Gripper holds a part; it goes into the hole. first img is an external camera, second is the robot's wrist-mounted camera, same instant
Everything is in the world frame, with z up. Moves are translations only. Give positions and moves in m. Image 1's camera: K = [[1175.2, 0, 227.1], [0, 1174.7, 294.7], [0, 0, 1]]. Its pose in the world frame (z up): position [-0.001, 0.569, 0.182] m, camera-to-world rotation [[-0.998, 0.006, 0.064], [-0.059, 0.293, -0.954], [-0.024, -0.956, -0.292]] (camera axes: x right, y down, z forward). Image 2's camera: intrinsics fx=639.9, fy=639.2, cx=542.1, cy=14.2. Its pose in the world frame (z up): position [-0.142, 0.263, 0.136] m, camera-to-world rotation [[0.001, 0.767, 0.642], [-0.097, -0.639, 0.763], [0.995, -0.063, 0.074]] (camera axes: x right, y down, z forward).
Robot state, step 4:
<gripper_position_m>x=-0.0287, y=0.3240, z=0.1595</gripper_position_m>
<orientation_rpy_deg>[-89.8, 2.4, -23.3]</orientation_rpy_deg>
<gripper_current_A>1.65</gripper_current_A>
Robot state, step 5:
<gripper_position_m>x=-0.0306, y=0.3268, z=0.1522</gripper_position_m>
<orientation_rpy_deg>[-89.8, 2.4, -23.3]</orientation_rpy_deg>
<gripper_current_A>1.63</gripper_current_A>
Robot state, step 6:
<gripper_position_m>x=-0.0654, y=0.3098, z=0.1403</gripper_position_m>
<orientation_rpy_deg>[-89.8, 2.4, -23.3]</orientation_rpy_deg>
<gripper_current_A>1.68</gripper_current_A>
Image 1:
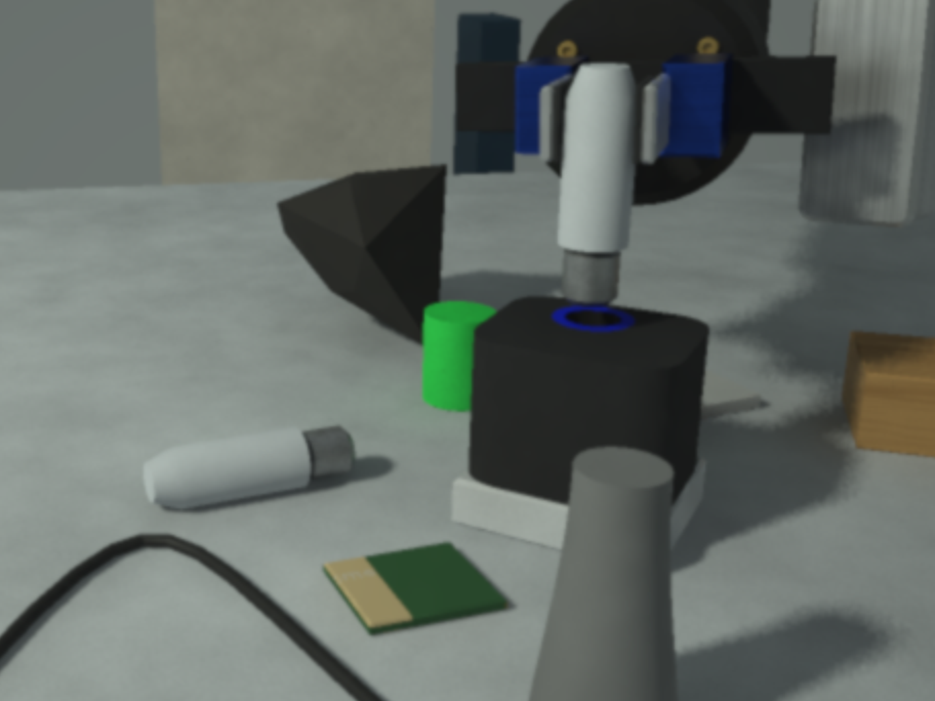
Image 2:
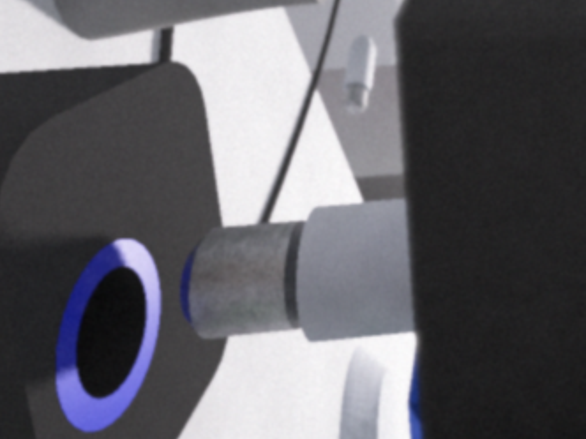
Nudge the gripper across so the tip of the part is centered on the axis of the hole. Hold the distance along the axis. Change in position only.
x=-0.0028, y=-0.0063, z=0.0000
